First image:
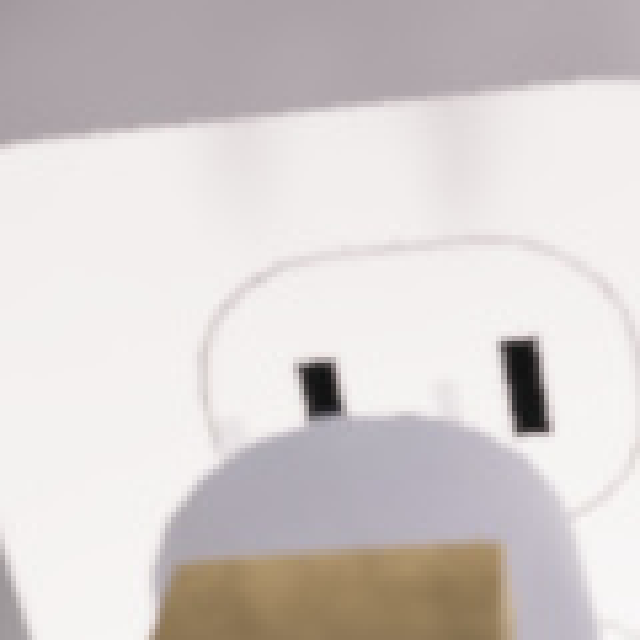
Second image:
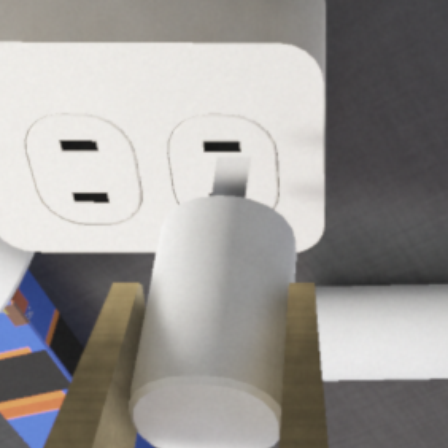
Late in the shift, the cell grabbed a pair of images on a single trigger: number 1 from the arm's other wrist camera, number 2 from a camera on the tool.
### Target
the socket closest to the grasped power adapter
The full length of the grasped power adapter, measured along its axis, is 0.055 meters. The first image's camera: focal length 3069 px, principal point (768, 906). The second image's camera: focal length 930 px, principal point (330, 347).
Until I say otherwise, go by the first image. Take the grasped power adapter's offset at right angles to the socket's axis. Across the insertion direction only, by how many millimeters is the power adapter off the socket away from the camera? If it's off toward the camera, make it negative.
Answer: -3 mm
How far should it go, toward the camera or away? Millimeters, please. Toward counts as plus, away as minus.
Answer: -3 mm
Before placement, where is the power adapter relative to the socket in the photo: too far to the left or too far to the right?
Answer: It's too far to the left.
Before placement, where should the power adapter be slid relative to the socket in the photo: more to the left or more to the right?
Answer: It should be slid more to the right.
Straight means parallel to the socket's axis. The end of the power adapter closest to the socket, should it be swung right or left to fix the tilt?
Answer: It should be swung right.
